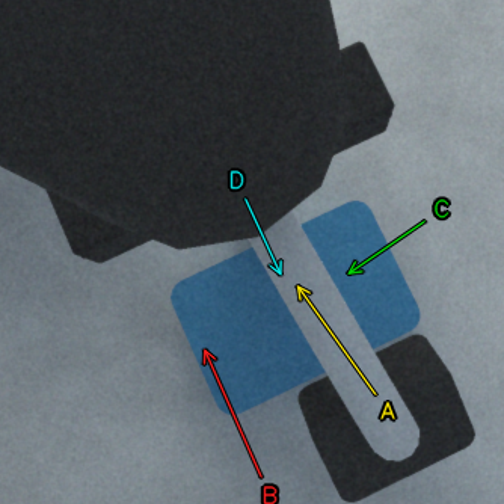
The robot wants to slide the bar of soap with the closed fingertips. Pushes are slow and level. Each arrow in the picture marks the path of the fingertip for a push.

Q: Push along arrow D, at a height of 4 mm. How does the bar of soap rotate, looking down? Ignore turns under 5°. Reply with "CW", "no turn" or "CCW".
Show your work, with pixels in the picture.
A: The push goes from (245, 198) to (280, 274).
In the picture, it goes mostly down.
The center of mass is at (295, 307).
The push's line passes through the center of mass.
Pushing down, through the center of mass, slides it with almost no turn.
Answer: no turn
